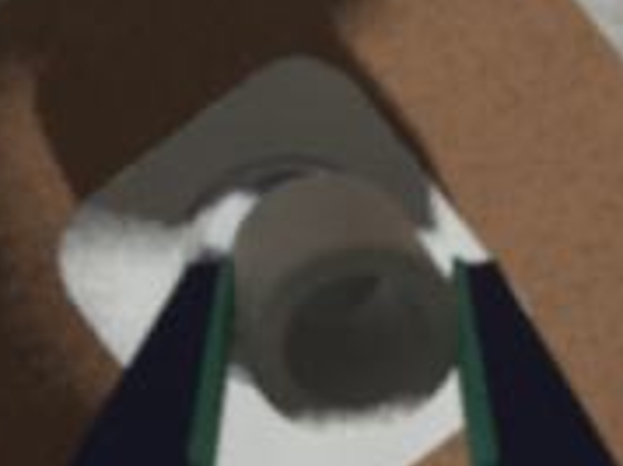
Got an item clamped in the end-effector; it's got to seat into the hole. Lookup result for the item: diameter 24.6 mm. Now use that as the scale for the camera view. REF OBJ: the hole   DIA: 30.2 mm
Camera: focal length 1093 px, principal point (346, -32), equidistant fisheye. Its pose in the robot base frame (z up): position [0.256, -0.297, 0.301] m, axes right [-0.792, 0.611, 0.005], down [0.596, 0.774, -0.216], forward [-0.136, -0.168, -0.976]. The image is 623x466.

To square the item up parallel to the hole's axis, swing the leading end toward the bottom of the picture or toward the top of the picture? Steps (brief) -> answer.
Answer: Leading end at (322, 262)
20 mm back along its center line: (350, 326)
If it were straight, that would be at (319, 271)
The difference has a component of 56.8 px toward the bottom of the picture
At about 8.72 px/mm, that's 56.8 / 8.72 = 6.5 mm
Its back end leans asin(6.5 / 20) = 19° that way, so its leading end points toward the top of the picture
Final answer: down
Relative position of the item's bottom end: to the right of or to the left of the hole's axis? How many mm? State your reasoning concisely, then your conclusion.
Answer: Leading end at (322, 262), hole at (289, 275)
Gap along the axis ≈ 5.6 mm
Pushed straight in, it lands at (323, 260)
Its miss has a component of 33.8 px to the right
Scale that way ≈ 7.39 px/mm
Offset = 33.8 / 7.39 = 4.6 mm
Final answer: right, 4.6 mm
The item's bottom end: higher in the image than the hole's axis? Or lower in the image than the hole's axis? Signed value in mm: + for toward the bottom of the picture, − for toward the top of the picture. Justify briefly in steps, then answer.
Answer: Leading end at (322, 262), hole at (289, 275)
Gap along the axis ≈ 5.6 mm
Pushed straight in, it lands at (323, 260)
Its miss has a component of 15.2 px toward the top of the picture
Scale that way ≈ 7.3 px/mm
Offset = 15.2 / 7.3 = 2.1 mm
Final answer: -2.1
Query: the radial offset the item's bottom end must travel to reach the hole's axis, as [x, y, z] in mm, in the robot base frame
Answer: [4.9, -1.1, 0.0]
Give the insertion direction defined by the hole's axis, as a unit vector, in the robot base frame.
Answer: [0.00, 0.00, -1.00]
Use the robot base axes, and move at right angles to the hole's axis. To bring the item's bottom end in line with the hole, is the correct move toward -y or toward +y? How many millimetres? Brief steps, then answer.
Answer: Move to the right ≈ -4.6 mm, along [-0.79, 0.61, 0.00]
Move toward the bottom of the picture ≈ 2.1 mm, along [0.61, 0.79, 0.00]
y: -4.6 × 0.61 + 2.1 × 0.79 = -1.1 mm
Final answer: -y, 1.1 mm
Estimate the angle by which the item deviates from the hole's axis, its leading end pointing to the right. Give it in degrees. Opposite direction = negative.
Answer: -10
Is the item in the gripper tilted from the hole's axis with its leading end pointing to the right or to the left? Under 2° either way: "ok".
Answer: left
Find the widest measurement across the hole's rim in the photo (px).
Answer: 222 px
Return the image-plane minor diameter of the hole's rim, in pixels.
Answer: 217 px
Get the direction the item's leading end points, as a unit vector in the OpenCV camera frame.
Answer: [-0.18, -0.12, 0.98]
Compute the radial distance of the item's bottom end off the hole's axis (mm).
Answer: 5.0 mm
